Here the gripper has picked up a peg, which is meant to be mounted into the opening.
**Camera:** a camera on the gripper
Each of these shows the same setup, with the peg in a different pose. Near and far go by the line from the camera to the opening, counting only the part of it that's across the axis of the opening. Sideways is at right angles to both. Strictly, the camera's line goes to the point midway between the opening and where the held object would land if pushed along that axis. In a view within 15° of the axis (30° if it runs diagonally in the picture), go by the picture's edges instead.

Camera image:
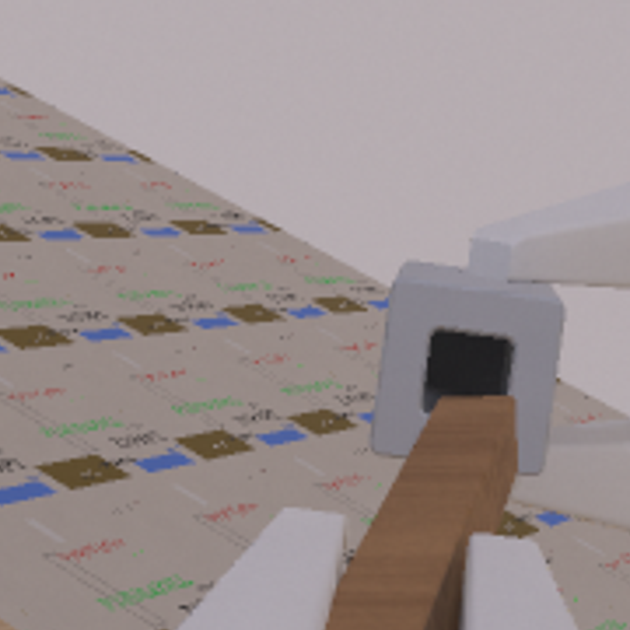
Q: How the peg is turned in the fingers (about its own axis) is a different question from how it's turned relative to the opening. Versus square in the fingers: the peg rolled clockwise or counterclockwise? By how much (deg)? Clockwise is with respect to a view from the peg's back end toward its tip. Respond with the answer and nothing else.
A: Counterclockwise, 10°
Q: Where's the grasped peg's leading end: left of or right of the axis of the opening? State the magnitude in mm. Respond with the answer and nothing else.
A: Right, 1.0 mm
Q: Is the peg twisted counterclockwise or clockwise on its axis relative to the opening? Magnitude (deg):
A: Counterclockwise, 10°
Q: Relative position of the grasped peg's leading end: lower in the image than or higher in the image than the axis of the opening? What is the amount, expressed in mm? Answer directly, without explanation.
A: Lower, 4.2 mm
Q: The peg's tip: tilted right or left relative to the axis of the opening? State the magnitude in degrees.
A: Right, 6°
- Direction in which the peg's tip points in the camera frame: [0.08, 0.01, 1.00]

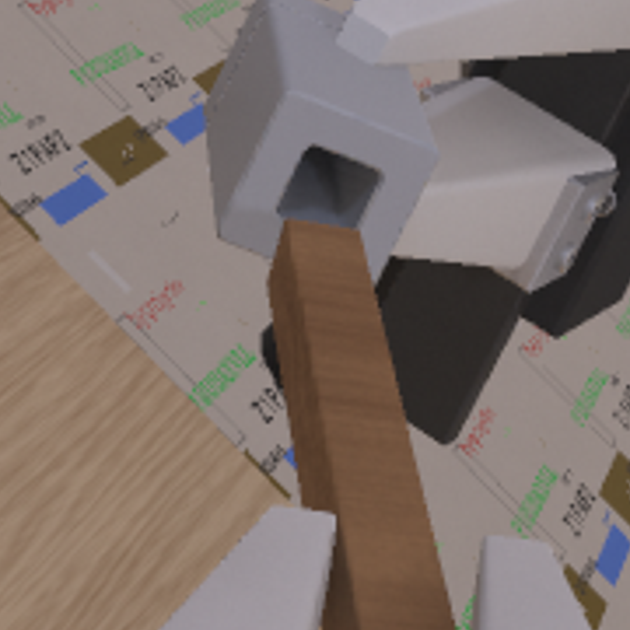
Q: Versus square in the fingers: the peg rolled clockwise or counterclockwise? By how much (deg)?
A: Clockwise, 9°
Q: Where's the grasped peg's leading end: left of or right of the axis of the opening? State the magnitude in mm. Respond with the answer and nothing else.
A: Left, 2.7 mm
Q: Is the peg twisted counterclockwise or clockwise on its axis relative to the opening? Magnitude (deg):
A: Counterclockwise, 11°
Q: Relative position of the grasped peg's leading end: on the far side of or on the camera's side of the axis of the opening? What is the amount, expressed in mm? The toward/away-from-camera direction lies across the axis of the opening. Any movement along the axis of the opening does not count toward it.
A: Camera's side, 2.3 mm
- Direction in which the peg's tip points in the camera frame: [-0.19, -0.35, 0.92]

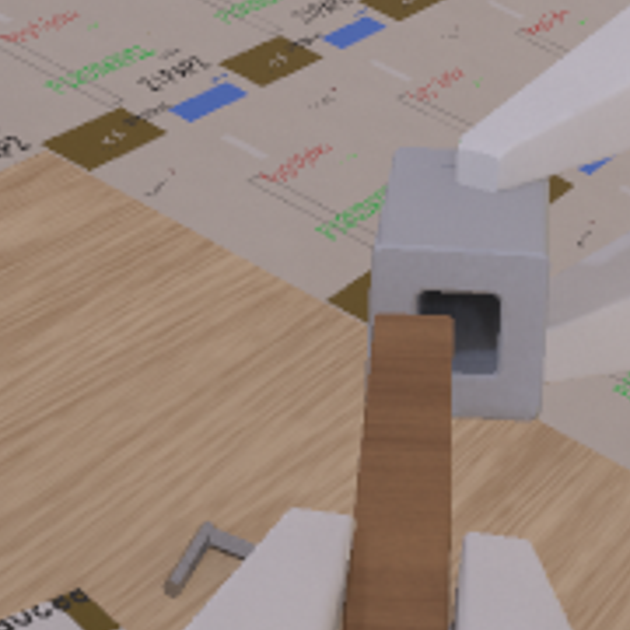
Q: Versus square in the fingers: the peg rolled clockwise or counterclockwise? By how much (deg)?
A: Counterclockwise, 5°
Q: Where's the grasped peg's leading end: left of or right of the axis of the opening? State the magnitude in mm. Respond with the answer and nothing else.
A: Left, 4.0 mm
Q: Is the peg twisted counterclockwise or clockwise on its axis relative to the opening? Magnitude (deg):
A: 0°
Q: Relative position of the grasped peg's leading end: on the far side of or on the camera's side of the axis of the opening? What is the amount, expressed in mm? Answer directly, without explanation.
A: Camera's side, 1.6 mm
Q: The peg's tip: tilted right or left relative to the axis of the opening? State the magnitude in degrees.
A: Left, 2°
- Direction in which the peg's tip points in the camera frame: [-0.03, -0.16, 0.99]

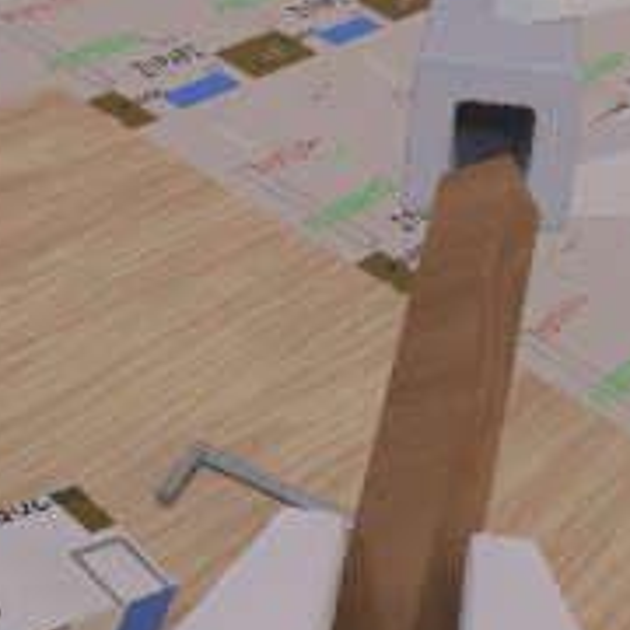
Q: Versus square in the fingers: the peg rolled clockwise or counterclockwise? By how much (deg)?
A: Counterclockwise, 31°
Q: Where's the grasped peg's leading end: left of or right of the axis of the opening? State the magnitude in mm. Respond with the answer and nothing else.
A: Right, 0.5 mm
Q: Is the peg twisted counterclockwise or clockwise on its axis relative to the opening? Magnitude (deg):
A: Counterclockwise, 29°
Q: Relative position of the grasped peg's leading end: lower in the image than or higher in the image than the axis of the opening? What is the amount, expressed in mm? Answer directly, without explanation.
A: Higher, 2.5 mm
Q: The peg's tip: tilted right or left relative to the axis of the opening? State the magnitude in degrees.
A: Right, 6°
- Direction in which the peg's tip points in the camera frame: [0.11, -0.49, 0.87]

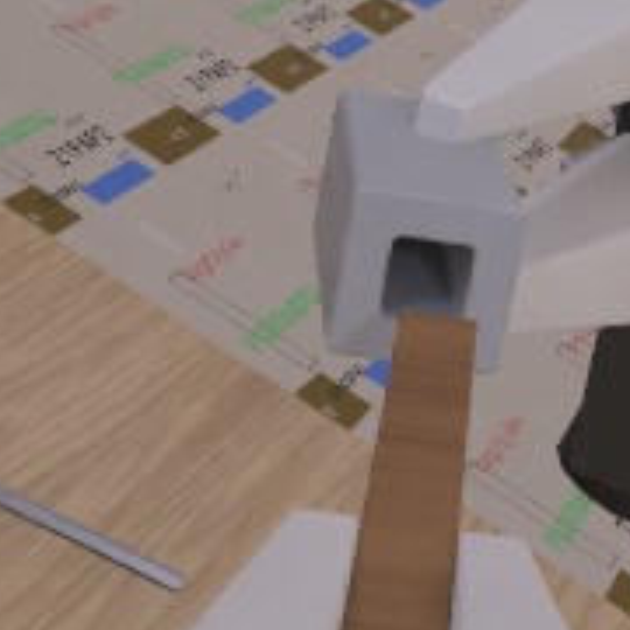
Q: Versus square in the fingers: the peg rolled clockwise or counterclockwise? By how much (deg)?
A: 0°
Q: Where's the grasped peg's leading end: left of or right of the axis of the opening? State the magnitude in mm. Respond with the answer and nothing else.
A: Left, 0.9 mm
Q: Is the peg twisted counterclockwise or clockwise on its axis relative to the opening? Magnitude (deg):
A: Counterclockwise, 3°
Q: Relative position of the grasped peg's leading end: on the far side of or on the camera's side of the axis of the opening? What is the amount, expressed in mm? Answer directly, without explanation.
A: Far side, 2.3 mm
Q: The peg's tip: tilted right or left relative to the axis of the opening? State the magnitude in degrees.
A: Right, 7°
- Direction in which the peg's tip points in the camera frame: [0.01, -0.16, 0.99]

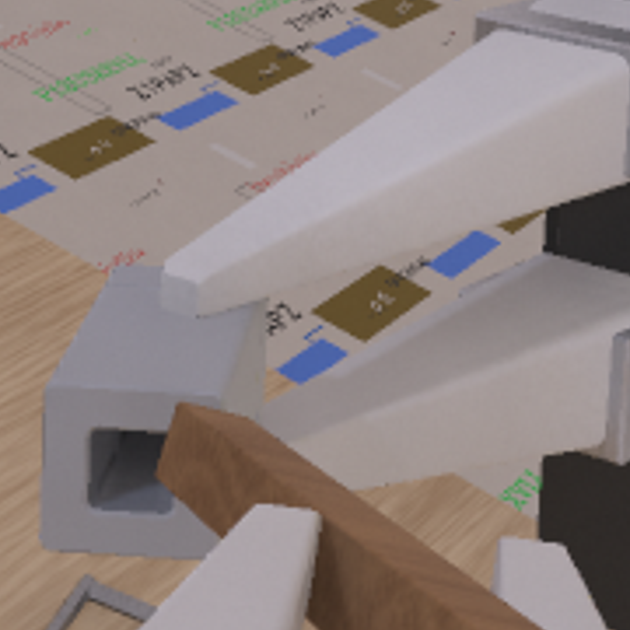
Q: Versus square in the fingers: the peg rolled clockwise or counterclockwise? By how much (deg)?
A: Clockwise, 9°
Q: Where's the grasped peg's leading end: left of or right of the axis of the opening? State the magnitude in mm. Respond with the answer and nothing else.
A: Right, 5.3 mm
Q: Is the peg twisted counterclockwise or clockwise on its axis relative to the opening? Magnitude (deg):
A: Clockwise, 16°
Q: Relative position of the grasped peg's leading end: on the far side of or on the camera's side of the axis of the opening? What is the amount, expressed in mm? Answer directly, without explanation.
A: Camera's side, 9.0 mm
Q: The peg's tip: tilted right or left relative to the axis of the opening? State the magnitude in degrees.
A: Left, 17°
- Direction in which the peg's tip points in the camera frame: [-0.38, 0.02, 0.92]

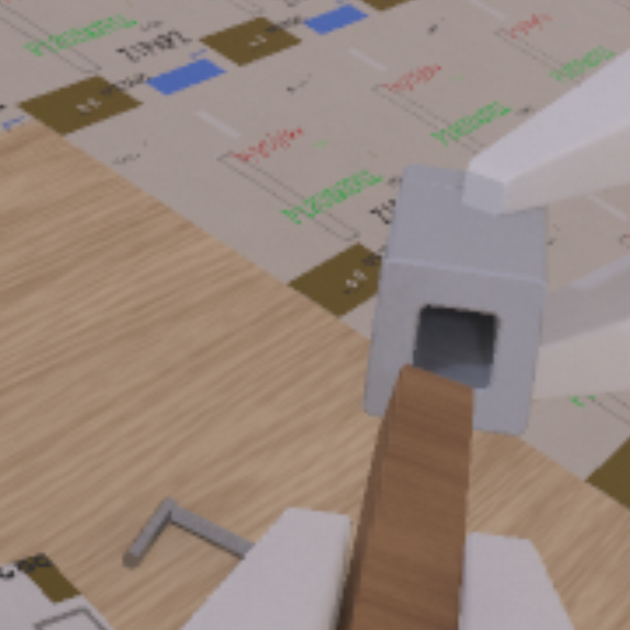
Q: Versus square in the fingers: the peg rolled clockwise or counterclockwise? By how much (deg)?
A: Clockwise, 12°
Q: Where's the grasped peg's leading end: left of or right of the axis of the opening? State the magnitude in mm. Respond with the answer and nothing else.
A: Left, 1.9 mm
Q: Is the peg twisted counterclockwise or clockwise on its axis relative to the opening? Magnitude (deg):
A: Clockwise, 12°
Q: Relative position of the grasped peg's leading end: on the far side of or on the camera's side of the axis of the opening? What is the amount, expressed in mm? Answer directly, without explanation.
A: Camera's side, 2.3 mm
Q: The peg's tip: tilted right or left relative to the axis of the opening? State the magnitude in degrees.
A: 0°
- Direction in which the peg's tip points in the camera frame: [-0.01, -0.04, 1.00]

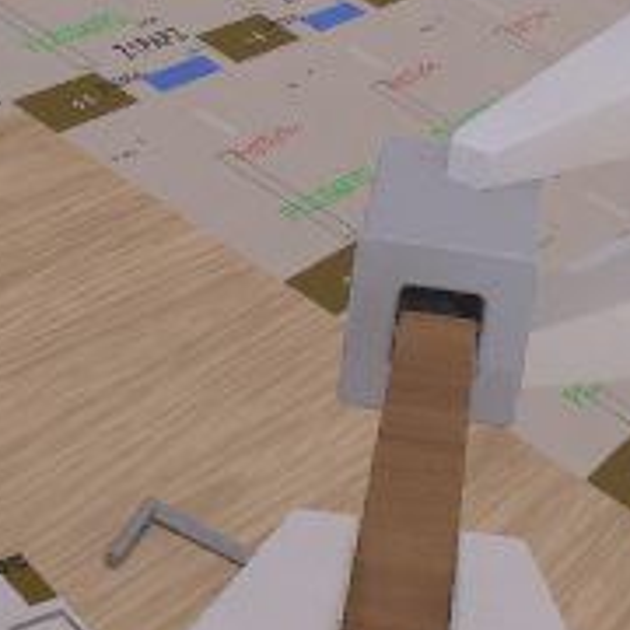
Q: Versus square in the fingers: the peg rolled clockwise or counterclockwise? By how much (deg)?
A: 0°
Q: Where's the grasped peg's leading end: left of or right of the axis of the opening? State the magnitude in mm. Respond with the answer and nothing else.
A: 0.0 mm
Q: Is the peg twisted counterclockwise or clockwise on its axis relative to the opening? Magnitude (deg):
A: 0°
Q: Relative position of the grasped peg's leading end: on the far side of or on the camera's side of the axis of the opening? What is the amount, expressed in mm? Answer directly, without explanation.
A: 0.0 mm
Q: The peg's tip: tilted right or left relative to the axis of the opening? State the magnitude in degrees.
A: 0°
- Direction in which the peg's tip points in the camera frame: [0.01, -0.16, 0.99]
